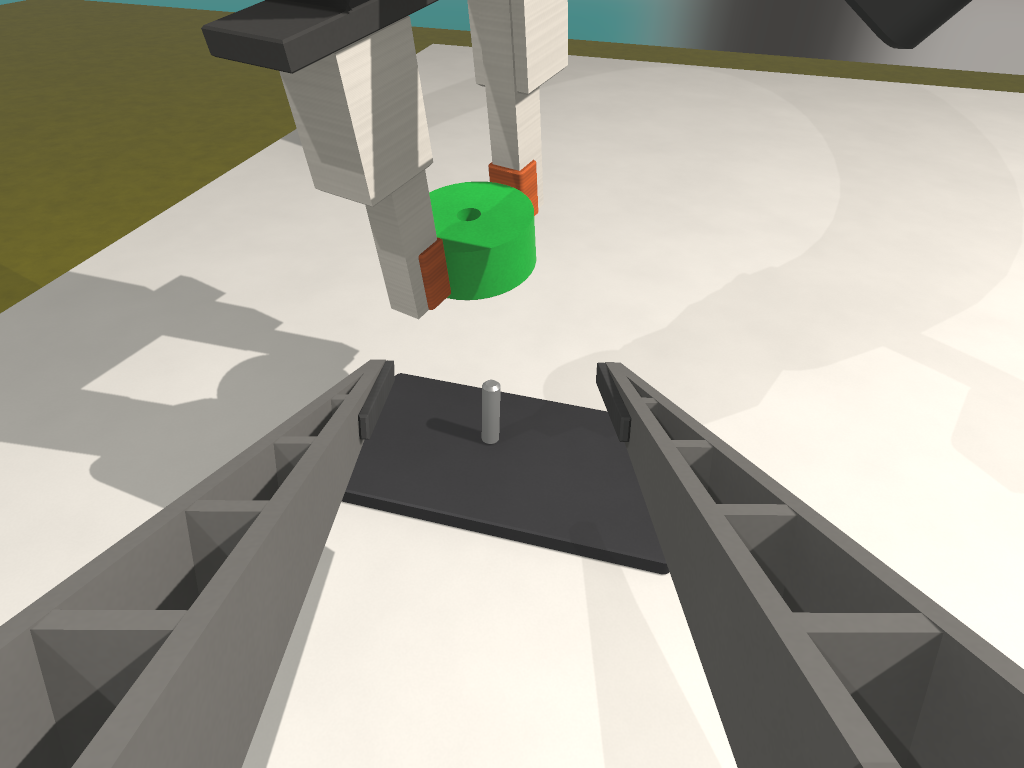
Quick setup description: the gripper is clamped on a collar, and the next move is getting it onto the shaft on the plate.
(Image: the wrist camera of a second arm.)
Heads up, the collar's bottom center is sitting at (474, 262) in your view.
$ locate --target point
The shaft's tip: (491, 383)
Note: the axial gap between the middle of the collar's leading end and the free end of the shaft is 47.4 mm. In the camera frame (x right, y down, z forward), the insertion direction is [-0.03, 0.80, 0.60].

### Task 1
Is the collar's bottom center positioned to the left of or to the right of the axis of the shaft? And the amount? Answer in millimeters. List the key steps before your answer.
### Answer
Bottom at (474, 262), shaft at (491, 383)
Gap along the axis ≈ 47.4 mm
Pushed straight on, it lands at (474, 374)
Its miss has a component of 16.9 px left
Scale that way ≈ 2.66 px/mm
Offset = 16.9 / 2.66 = 6.4 mm
=> Left, 6.4 mm
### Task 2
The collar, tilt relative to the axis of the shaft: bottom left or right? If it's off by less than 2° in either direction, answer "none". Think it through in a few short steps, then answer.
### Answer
Bottom at (474, 262)
10 mm back along its center line: (471, 236)
If it were straight, that would be at (474, 234)
The difference has a component of 3.2 px left
At about 3.07 px/mm, that's 3.2 / 3.07 = 1.0 mm
Its top leans asin(1.0 / 10) = 6° that way, so its bottom points right
=> Right
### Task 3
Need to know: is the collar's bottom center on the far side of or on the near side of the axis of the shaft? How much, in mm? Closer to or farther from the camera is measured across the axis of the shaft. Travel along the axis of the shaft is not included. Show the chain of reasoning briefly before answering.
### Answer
Bottom at (474, 262), shaft at (491, 383)
Gap along the axis ≈ 47.4 mm
Pushed straight on, it lands at (474, 374)
Its miss has a component of 8.4 px to the far side
Scale that way ≈ 1.61 px/mm
Offset = 8.4 / 1.61 = 5.2 mm
=> Far side, 5.2 mm
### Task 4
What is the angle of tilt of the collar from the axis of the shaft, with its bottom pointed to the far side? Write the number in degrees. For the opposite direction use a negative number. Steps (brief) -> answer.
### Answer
Bottom at (474, 262)
10 mm back along its center line: (471, 236)
If it were straight, that would be at (474, 234)
The difference has a component of 1.8 px to the near side
At about 1.34 px/mm, that's 1.8 / 1.34 = 1.3 mm
Its top leans asin(1.3 / 10) = 7° that way, so its bottom points to the far side
=> +7
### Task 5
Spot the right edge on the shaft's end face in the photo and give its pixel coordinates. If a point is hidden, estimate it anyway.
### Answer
(497, 383)
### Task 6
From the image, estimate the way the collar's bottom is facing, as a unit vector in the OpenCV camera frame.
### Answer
[0.07, 0.70, 0.71]
